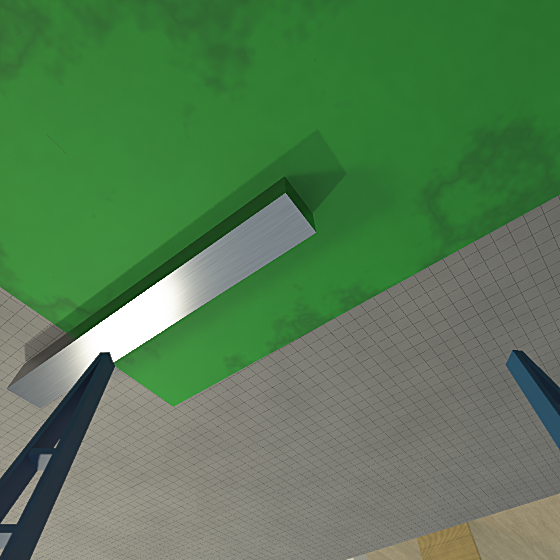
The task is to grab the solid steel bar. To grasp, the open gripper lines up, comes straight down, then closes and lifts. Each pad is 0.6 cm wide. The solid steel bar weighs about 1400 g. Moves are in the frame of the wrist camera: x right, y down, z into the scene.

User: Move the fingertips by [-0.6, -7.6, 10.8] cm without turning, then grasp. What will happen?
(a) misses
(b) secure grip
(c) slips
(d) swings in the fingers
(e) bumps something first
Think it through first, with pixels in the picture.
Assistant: Open fingertips: [185, 182] and [383, 182]
Their height above the table: 0.8 cm
Way in: clear.
The fingers overlap it by 1.7 cm from their tips.
They meet a corner or a slope.
That's too steep for friction to hold.
Answer: c
